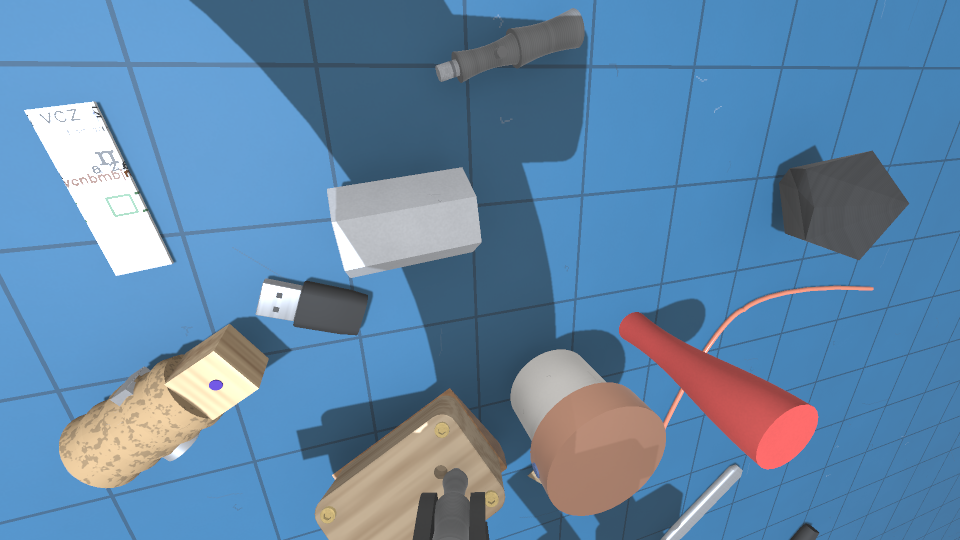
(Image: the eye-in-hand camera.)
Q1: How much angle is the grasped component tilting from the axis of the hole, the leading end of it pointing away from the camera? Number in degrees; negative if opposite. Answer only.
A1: 1.6

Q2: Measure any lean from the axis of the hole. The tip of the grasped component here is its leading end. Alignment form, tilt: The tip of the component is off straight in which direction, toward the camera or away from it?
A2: The tip is off straight by 1.6° away from the camera.

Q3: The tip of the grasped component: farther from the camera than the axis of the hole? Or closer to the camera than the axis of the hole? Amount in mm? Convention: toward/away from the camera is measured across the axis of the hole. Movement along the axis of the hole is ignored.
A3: farther, 0.1 mm
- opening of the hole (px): (440, 472)
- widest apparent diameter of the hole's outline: 14 px
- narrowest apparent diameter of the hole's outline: 14 px
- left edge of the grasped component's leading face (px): (449, 473)
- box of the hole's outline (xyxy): [433, 465, 447, 479]
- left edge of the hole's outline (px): (434, 471)
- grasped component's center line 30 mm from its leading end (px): (452, 519)
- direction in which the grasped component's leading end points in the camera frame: [-0.03, 0.08, 1.00]
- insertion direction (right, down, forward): [-0.02, 0.06, 1.00]
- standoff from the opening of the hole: 0.2 mm
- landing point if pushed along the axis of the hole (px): (456, 474)
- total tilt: 1.6°
